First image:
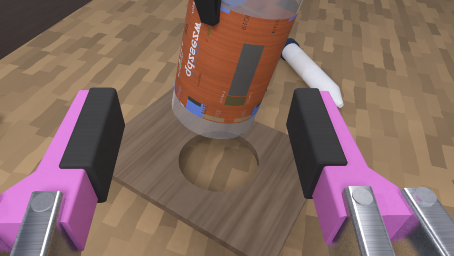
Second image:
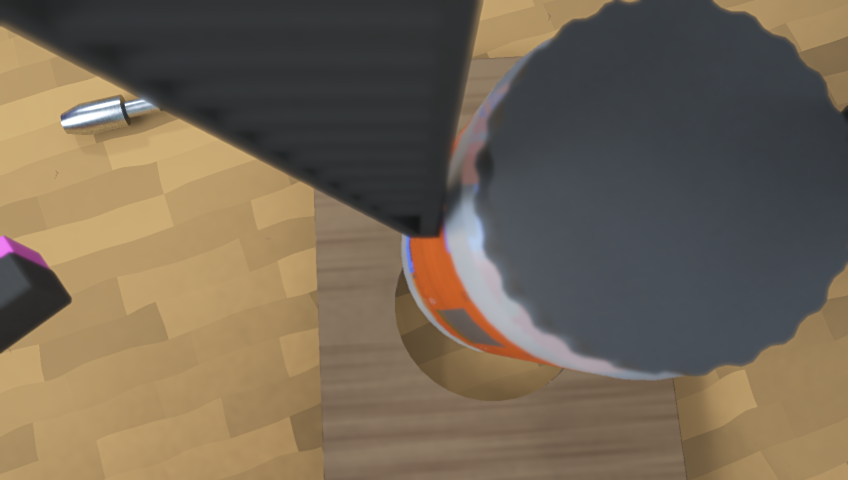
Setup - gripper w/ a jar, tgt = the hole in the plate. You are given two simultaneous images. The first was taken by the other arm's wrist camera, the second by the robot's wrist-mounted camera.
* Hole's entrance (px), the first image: (218, 158)
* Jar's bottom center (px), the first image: (212, 110)
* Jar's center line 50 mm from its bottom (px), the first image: (230, 48)
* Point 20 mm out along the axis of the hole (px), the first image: (219, 140)
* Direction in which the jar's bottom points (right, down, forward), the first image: [-0.24, 0.71, 0.66]
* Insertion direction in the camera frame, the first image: [-0.05, 0.74, 0.67]
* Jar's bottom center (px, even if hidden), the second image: (504, 249)
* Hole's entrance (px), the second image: (490, 303)
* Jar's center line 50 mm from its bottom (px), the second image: (552, 230)
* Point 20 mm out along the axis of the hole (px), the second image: (496, 291)
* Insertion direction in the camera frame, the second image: [-0.01, 0.25, 0.97]
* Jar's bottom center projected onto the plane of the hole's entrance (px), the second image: (488, 284)
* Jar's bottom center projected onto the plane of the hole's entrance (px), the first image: (211, 155)

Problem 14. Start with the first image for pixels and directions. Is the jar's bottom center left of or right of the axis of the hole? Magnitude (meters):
Left, 0.006 m

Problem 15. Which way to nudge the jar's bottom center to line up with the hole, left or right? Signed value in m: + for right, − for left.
0.006

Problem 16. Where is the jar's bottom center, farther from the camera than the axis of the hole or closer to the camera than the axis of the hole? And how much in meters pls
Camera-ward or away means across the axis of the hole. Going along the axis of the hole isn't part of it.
Farther, 0.003 m

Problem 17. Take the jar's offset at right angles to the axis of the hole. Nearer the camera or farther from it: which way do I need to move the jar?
Nearer the camera.

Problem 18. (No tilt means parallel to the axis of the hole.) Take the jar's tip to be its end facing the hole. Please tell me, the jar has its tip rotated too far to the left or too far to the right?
Too far to the left.

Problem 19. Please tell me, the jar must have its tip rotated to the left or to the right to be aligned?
To the right.

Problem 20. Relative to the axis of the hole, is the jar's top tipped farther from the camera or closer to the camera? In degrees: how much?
Closer, 1°

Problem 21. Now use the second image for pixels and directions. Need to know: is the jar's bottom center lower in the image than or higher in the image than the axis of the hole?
Higher

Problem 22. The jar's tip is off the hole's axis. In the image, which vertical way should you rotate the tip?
Down

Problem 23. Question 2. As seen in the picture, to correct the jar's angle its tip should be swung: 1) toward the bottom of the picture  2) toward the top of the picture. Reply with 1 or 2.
1
